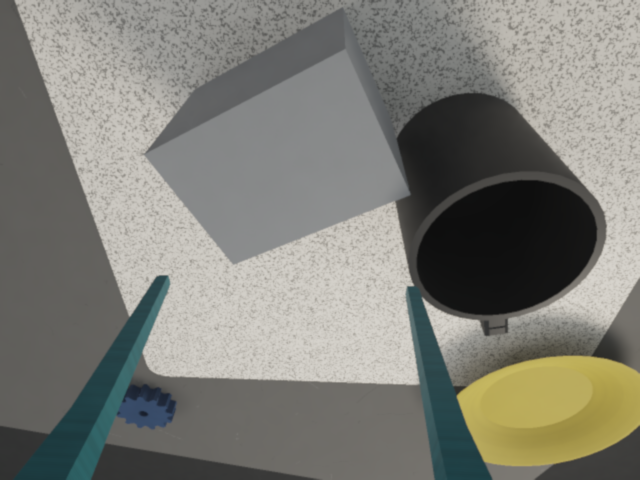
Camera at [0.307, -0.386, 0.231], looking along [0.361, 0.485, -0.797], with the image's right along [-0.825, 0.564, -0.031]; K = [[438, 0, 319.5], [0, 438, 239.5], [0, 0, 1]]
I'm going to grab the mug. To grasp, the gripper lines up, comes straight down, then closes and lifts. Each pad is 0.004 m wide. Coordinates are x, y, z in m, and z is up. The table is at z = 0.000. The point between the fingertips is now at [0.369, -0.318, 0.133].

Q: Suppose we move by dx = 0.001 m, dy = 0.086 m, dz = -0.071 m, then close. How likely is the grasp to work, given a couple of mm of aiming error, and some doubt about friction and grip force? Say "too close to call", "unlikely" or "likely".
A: unlikely

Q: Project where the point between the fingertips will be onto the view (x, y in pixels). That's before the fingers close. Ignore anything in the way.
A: [395, 293]

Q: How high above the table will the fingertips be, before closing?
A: 0.062 m
